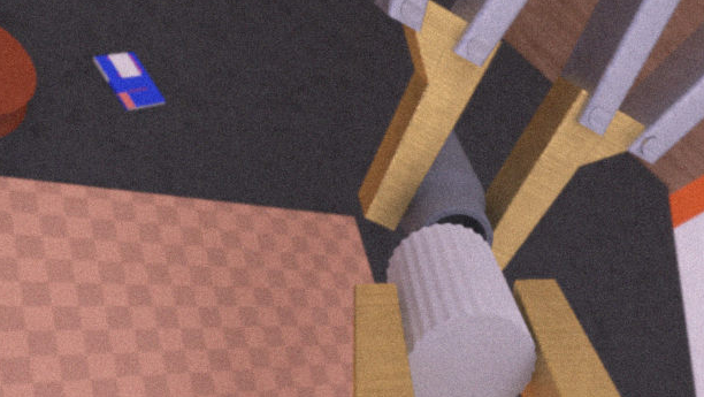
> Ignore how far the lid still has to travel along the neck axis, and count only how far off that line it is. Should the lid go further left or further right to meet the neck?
right
